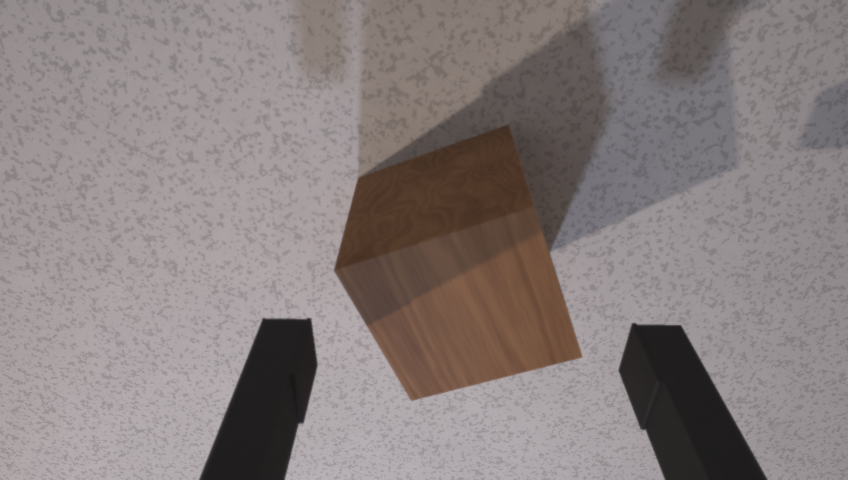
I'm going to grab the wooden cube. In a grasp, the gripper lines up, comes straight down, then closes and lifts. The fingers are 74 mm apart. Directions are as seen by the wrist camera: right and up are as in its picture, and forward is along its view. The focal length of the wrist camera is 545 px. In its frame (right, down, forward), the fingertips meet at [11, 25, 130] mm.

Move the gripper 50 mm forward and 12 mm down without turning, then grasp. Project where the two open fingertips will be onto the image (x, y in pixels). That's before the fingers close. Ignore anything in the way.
[344, 348] and [568, 352]

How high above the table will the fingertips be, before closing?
17 mm

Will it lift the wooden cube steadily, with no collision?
No

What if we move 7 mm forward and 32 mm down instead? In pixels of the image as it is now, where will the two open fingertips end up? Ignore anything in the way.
[320, 461] and [613, 467]

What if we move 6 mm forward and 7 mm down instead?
[319, 366] and [615, 371]

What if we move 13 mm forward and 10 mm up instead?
[324, 294] and [606, 299]
